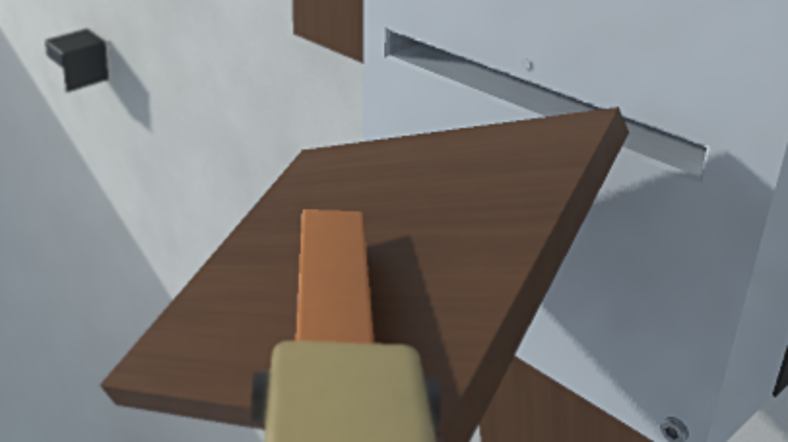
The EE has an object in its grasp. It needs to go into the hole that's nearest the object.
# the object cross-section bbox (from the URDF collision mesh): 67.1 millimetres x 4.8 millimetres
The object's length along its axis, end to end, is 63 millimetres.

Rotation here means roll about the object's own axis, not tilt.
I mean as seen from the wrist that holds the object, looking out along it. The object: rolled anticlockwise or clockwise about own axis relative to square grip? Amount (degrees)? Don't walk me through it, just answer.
anticlockwise, 26 deg
